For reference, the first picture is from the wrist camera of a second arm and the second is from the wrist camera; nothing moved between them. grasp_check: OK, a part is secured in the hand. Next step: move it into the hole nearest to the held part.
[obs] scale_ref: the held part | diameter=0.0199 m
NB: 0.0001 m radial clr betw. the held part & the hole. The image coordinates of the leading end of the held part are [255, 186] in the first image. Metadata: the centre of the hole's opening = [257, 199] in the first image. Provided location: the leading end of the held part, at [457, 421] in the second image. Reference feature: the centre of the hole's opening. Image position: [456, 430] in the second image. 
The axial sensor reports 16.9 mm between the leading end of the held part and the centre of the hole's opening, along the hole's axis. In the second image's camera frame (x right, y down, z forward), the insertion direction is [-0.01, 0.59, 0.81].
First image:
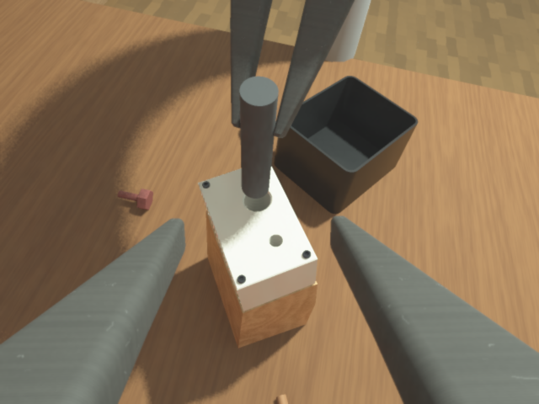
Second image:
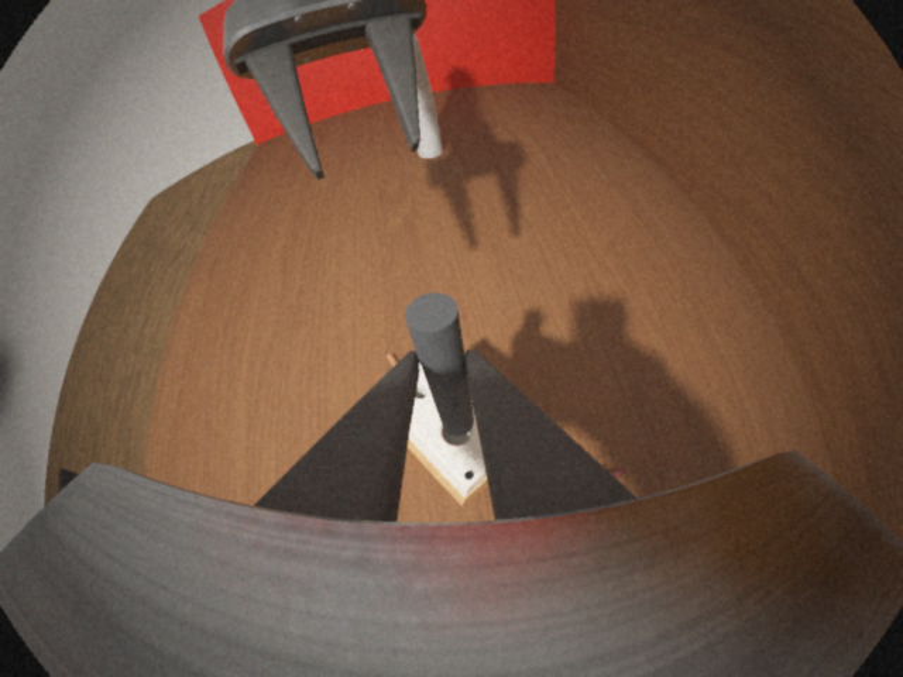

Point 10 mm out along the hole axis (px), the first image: [256, 191]
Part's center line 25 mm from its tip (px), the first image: [256, 167]
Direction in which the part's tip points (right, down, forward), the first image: [-0.05, 0.47, 0.88]
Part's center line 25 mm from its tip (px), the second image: [453, 402]
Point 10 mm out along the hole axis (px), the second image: [457, 425]
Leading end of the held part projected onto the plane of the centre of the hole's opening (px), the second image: [457, 430]
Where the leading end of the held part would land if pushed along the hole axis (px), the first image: [257, 199]
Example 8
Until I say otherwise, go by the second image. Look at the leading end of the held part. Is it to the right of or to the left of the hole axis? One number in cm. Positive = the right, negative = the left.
0.0
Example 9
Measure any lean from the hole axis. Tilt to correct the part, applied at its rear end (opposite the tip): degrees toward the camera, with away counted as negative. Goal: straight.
2°
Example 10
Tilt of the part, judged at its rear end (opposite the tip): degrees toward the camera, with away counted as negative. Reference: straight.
-2°
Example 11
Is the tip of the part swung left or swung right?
It's swung right.
